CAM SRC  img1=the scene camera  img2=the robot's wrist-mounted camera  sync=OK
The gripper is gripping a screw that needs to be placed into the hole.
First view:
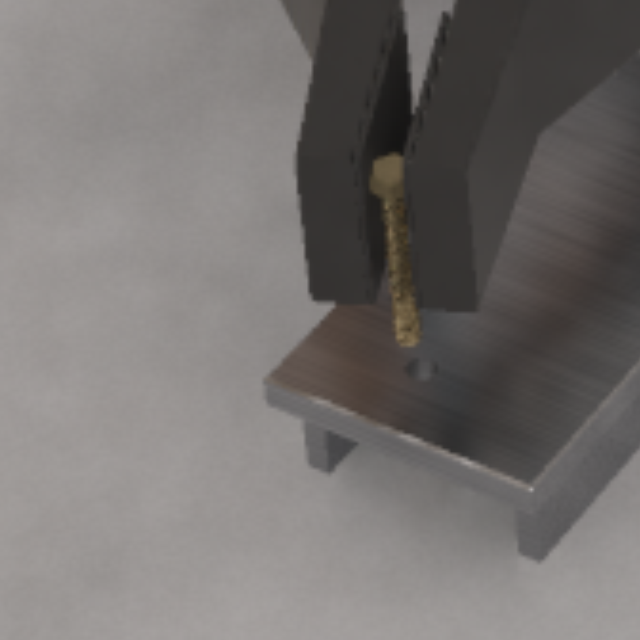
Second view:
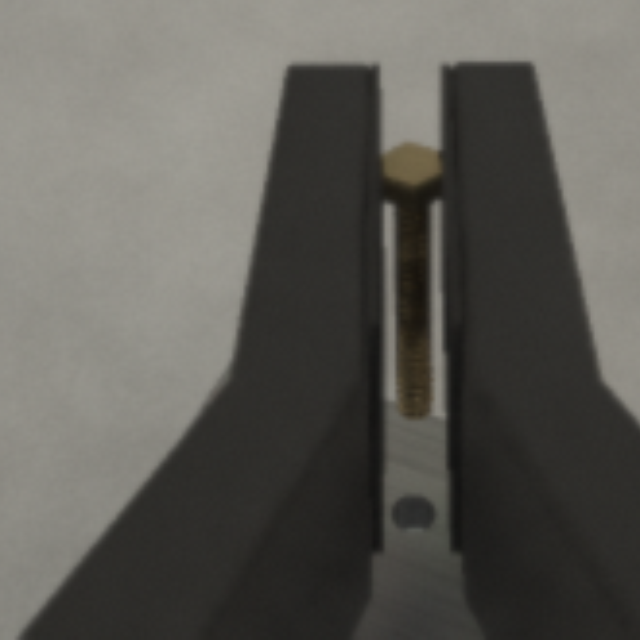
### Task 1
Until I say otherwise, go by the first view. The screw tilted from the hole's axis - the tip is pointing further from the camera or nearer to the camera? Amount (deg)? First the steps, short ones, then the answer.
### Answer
If it were straight, the screw would be seen about 46° from end-on
It's seen about 46° from end-on
Its top leans 46 - 46 = 0°
Final answer: 0°

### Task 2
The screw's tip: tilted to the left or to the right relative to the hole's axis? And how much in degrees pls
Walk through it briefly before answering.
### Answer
Tip at [408, 337]
20 mm back along its center line: [395, 206]
If it were straight, that would be at [395, 206]
The difference has a component of 0.0 px to the left
At about 9.33 px/mm, that's 0.0 / 9.33 = 0.0 mm
Its top leans asin(0.0 / 20) = 0° that way
Final answer: 0°

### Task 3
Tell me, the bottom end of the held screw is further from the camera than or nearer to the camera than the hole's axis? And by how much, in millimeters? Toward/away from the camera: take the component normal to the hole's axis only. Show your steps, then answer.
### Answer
The first view: tip at [408, 337], hole at [421, 368]
The second view: tip at [415, 407], hole at [413, 513]
Let g be the gap along the axis, d the offset away from the first view's camera, and s the offset to the right in the first view
s ≈ -1.1 mm
In the first view it looks 3.6 mm out along the axis: 0.71 g + 0.7 d = 3.6
In the second view it looks 7.8 mm out along the axis: 0.61 g - 0.77 d - 0.19 s = 7.8
Solving: g = 8.3 mm, d = -3.3 mm
Final answer: nearer, 3.3 mm

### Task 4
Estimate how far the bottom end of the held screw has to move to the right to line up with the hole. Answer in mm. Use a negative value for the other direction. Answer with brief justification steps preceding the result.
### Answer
Tip at [408, 337], hole at [421, 368]
Gap along the axis ≈ 8.2 mm
Pushed straight in, it lands at [413, 389]
Its miss has a component of 9.9 px to the left
Scale that way ≈ 9.0 px/mm
Offset = 9.9 / 9.0 = 1.1 mm
Final answer: 1.1

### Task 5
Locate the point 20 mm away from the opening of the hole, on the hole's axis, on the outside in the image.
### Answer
[409, 240]

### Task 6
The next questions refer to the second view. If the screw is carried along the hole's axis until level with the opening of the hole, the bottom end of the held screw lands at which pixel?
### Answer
[416, 476]
